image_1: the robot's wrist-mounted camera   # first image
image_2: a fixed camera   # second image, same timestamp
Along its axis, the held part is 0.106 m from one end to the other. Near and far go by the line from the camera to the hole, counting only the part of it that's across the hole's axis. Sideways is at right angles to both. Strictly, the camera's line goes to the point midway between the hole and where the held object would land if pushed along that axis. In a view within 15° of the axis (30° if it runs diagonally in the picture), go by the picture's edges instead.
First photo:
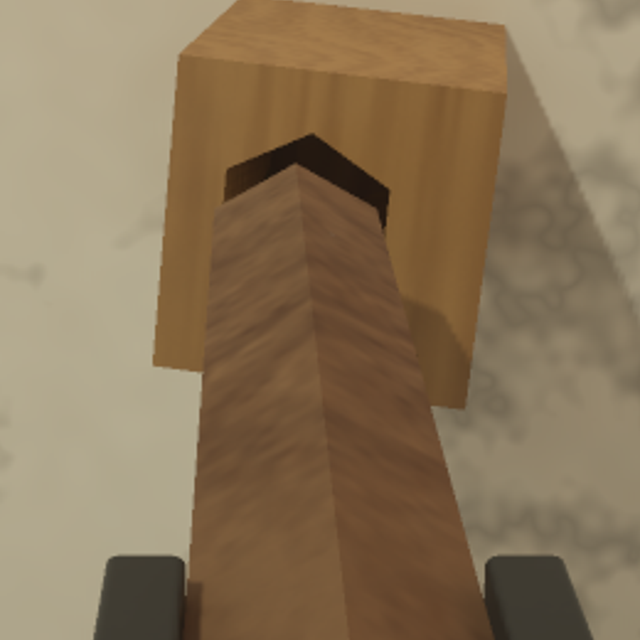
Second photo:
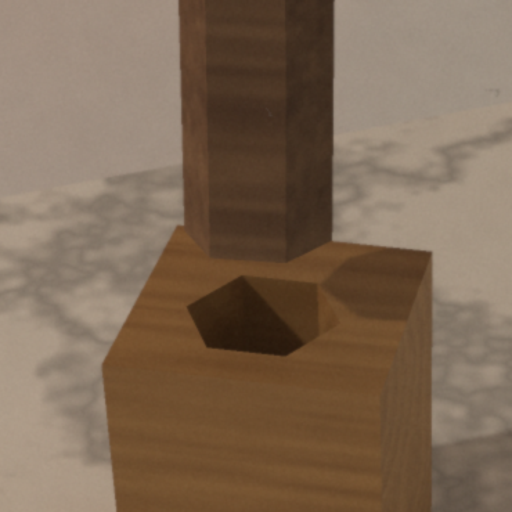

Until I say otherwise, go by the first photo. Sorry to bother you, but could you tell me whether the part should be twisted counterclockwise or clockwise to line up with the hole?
Clockwise
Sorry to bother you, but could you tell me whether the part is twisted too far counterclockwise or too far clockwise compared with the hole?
Counterclockwise
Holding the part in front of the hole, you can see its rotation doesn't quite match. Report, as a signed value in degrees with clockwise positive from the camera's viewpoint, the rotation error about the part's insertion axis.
-5 degrees
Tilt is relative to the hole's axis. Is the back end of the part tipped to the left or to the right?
right
